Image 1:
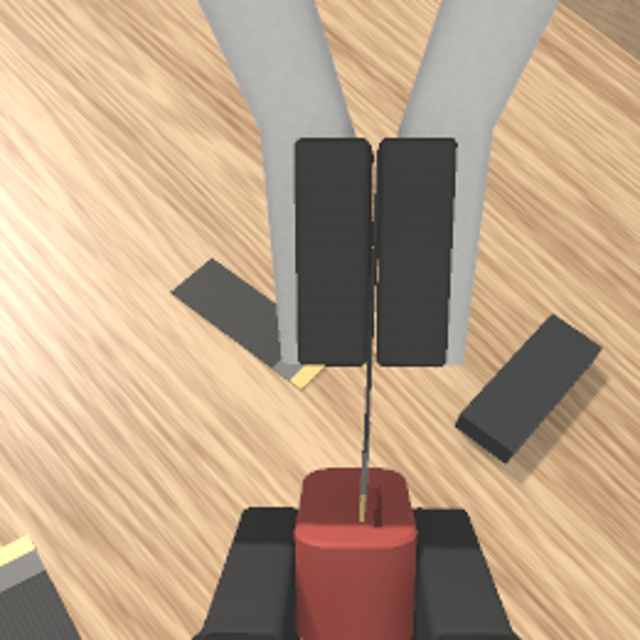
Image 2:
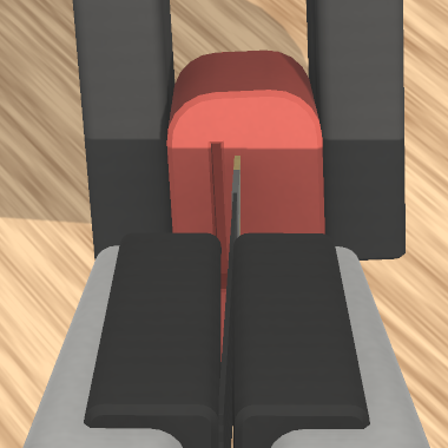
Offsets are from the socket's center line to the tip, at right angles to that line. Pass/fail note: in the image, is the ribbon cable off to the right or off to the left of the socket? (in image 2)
Off to the right
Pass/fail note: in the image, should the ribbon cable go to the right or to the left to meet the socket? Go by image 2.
To the left
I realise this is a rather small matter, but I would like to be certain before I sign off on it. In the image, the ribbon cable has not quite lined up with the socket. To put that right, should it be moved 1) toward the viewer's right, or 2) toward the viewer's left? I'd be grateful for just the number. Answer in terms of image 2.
2
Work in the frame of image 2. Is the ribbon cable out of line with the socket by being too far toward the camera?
No
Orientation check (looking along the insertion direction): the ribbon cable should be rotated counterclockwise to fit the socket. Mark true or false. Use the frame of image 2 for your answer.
True
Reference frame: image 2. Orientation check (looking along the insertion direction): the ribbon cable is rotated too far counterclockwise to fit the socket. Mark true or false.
False
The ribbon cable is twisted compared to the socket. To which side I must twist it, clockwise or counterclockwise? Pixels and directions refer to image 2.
Counterclockwise
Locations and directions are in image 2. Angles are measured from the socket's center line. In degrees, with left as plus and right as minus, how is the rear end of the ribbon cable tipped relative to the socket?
+2.0°
